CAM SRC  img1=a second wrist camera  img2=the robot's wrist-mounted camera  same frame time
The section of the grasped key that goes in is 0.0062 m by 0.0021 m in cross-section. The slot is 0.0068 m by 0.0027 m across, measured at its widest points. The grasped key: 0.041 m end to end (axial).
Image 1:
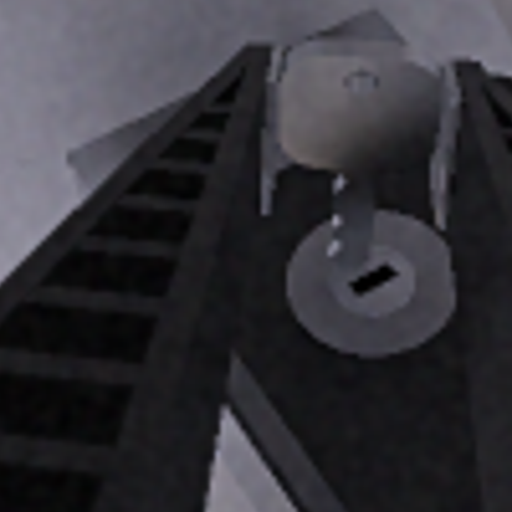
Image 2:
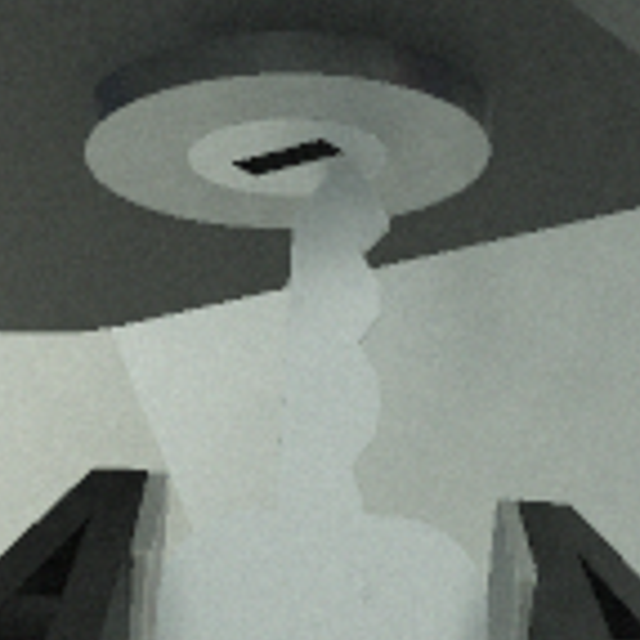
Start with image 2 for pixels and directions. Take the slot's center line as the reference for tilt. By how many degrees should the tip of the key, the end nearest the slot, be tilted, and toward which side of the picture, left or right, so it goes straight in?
4° to the left
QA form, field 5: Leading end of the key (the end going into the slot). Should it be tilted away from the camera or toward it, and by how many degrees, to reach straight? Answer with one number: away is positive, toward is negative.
4°
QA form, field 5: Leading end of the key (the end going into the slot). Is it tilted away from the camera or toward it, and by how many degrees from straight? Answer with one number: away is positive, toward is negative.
-4°
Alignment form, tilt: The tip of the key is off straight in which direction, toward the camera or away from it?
The tip is off straight by 4° toward the camera.
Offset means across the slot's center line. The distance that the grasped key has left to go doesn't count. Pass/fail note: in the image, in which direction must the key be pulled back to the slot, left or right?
Left
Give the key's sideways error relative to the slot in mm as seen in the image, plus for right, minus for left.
+3.5 mm
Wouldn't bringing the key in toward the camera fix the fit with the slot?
Yes
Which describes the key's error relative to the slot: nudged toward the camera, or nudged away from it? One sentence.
It's nudged away from the camera.
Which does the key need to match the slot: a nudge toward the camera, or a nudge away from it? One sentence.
It needs a nudge toward the camera.
